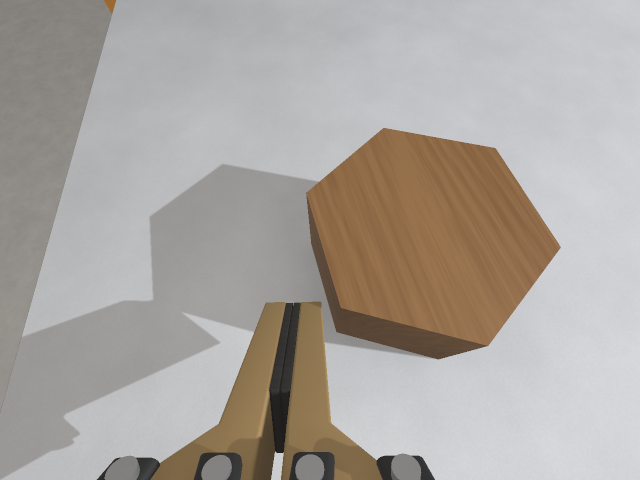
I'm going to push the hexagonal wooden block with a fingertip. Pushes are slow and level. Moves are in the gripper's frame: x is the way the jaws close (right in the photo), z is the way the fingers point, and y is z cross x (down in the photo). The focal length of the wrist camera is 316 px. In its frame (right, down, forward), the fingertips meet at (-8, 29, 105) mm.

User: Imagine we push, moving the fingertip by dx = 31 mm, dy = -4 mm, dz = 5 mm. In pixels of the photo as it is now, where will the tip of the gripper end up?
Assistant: (387, 307)

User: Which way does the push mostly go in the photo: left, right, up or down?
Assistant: right

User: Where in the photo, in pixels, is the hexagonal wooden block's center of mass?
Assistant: (411, 245)

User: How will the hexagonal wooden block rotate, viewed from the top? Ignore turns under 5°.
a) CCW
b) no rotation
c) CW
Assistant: a

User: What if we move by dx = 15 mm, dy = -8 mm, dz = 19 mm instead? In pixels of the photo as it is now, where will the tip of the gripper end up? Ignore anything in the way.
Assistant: (337, 278)

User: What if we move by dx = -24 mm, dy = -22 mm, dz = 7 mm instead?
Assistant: (220, 260)

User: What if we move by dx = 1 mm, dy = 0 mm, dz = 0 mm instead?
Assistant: (299, 327)
